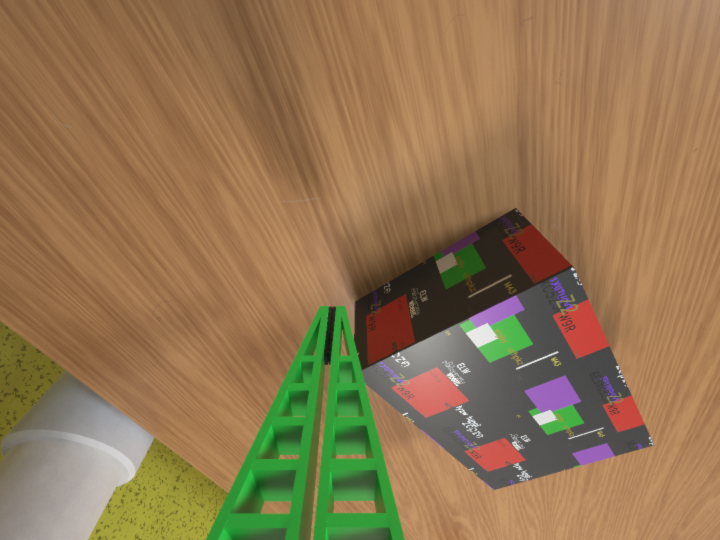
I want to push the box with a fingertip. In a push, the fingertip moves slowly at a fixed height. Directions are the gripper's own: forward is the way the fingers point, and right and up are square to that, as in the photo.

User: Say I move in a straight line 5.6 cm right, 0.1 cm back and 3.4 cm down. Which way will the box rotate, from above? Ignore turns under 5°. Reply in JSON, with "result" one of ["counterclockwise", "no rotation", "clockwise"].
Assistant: {"result": "no rotation"}

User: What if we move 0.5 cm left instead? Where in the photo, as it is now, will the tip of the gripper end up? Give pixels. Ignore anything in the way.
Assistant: (319, 311)
